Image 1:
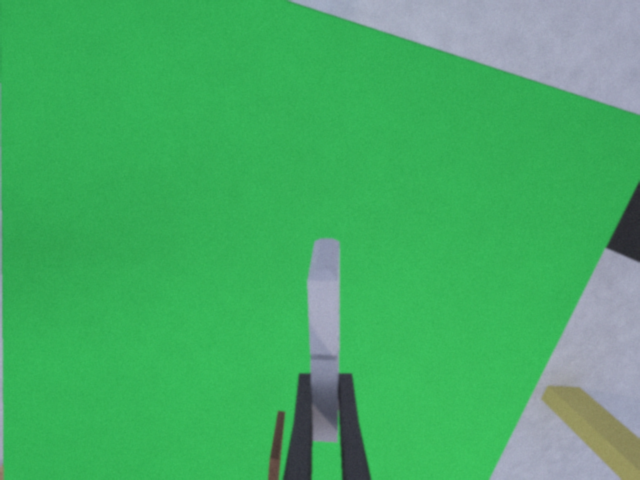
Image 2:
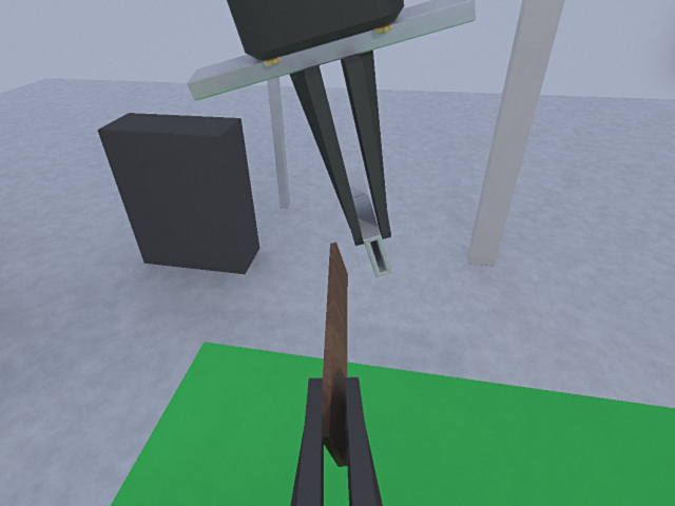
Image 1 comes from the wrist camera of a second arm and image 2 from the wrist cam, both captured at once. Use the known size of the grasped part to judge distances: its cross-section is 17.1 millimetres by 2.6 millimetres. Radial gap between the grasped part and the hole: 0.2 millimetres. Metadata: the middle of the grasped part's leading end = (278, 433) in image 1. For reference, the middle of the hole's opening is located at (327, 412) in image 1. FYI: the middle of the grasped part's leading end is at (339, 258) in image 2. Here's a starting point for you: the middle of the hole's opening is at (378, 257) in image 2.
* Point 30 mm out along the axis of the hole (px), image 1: (328, 474)
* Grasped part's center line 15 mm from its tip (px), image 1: (275, 465)
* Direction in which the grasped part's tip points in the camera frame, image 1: [0.10, -0.91, -0.40]
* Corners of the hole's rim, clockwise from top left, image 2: (369, 243), (376, 240), (386, 271), (380, 273)
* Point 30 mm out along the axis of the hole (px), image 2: (393, 312)
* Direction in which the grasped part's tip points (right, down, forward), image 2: [0.03, -0.63, 0.77]
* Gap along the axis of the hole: 1.7 mm
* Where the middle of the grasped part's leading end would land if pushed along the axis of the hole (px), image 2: (338, 255)
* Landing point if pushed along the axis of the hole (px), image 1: (277, 429)

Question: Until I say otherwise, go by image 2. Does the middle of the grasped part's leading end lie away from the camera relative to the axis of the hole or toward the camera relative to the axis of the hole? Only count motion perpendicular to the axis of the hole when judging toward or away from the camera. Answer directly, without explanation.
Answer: Toward

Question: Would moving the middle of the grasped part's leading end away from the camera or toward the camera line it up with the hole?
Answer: Away

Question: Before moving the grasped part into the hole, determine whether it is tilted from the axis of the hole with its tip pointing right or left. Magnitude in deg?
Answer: Right, 7°

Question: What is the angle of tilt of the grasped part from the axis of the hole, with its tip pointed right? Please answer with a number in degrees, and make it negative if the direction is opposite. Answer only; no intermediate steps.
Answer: 7

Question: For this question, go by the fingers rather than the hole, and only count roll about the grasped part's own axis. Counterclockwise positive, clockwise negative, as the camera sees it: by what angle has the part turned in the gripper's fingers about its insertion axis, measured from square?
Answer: 15°

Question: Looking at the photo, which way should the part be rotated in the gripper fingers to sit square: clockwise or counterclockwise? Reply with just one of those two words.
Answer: clockwise
